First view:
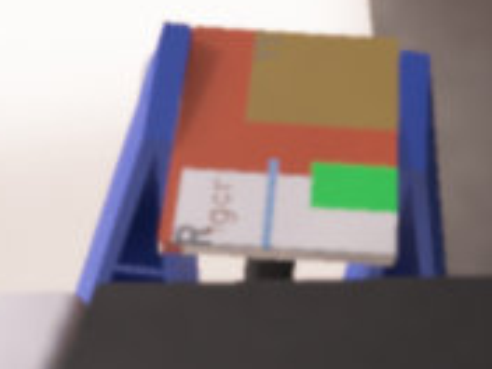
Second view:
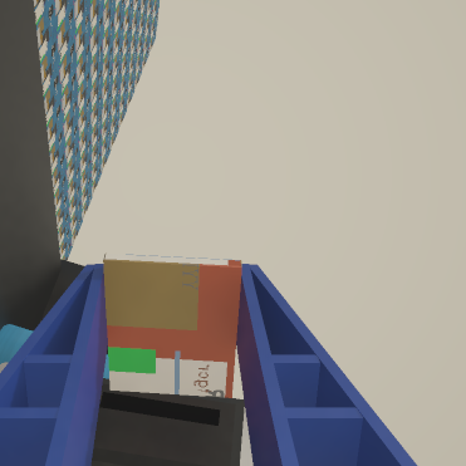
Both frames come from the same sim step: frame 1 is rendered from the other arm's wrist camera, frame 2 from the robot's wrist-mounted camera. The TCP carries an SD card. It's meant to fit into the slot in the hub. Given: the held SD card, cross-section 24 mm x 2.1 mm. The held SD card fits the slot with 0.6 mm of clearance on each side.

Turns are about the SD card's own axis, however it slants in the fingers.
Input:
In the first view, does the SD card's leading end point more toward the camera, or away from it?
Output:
toward

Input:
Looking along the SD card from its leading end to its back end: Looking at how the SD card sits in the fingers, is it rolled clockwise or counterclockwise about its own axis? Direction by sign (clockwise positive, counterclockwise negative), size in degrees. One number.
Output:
-4

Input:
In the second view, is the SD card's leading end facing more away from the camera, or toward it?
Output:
away

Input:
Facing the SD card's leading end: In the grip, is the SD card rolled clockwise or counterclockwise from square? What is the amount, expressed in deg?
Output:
counterclockwise, 4°

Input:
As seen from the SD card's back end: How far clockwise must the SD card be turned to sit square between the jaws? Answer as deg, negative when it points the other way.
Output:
-4

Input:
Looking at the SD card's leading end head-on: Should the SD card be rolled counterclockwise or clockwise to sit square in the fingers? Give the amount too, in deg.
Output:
clockwise, 4°
